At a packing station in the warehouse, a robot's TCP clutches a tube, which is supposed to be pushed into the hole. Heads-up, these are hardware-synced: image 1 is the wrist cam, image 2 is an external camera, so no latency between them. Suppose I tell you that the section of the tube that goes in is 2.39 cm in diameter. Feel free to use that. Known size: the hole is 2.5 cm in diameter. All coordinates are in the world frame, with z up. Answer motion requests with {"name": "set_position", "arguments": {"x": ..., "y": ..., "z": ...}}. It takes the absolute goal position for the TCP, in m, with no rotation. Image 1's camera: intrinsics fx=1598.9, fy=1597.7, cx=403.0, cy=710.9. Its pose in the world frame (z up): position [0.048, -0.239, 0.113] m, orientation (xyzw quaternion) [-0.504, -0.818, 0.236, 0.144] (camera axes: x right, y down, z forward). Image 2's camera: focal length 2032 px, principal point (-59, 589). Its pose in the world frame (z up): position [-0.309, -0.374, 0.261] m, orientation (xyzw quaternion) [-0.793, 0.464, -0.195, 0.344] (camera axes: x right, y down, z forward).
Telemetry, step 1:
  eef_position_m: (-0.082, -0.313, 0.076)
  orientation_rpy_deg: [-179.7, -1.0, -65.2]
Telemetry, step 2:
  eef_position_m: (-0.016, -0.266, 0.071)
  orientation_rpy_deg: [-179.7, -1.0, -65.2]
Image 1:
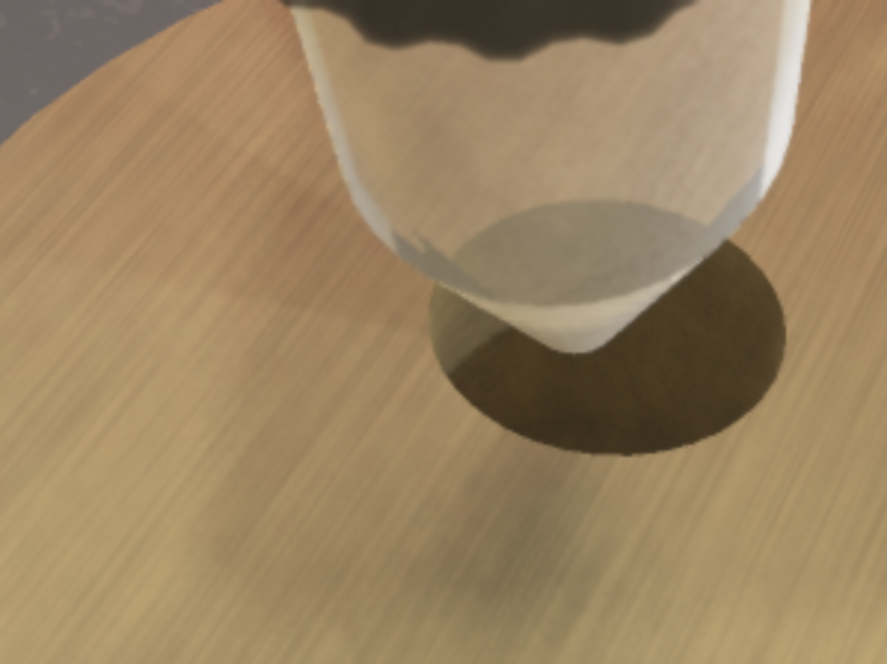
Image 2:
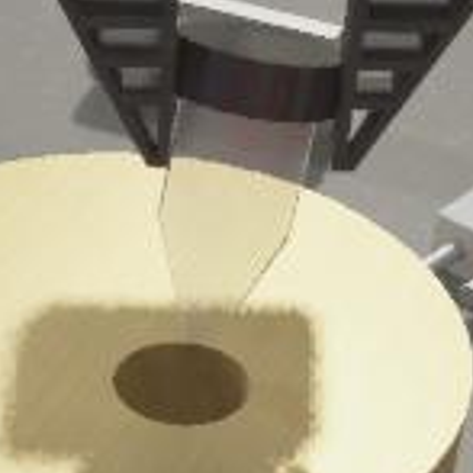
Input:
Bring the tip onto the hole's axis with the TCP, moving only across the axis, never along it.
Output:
{"name": "set_position", "arguments": {"x": -0.022, "y": -0.266, "z": 0.071}}
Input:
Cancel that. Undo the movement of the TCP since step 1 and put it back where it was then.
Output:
{"name": "set_position", "arguments": {"x": -0.082, "y": -0.313, "z": 0.076}}
